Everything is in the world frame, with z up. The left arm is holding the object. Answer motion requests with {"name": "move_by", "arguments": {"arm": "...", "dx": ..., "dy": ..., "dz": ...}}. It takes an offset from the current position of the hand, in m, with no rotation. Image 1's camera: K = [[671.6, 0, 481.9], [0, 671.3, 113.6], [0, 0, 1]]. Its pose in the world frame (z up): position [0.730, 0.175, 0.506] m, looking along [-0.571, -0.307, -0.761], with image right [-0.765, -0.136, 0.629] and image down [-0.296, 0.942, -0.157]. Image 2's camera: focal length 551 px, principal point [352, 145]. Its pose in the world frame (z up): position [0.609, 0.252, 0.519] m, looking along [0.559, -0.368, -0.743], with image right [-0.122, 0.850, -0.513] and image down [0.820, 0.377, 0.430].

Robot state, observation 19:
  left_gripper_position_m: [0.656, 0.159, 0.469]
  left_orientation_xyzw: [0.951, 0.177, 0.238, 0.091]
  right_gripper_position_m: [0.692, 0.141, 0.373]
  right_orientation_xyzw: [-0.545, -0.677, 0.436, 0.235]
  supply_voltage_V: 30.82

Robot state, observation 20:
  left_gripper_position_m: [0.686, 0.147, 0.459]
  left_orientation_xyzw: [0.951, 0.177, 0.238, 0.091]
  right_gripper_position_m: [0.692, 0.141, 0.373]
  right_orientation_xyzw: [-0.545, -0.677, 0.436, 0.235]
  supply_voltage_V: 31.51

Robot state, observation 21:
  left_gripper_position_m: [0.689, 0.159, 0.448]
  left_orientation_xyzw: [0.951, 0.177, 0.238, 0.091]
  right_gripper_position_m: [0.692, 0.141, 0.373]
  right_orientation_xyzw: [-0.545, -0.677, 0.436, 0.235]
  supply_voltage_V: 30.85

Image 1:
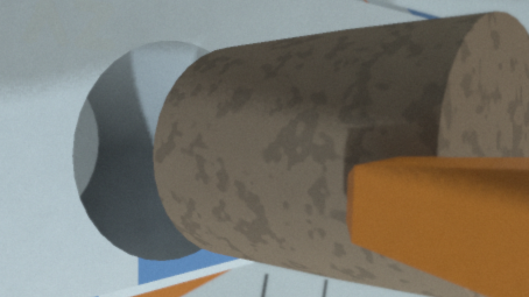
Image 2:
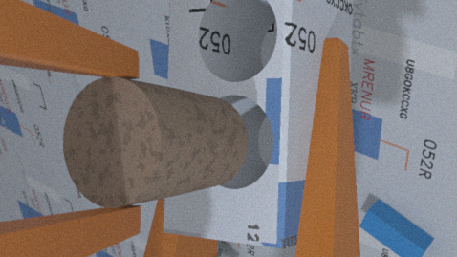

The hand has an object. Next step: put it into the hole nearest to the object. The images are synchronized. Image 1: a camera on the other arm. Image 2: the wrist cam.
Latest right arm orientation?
[-0.545, -0.677, 0.436, 0.235]
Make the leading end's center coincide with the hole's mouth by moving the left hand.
{"name": "move_by", "arguments": {"arm": "left", "dx": 0.005, "dy": 0.000, "dz": -0.010}}
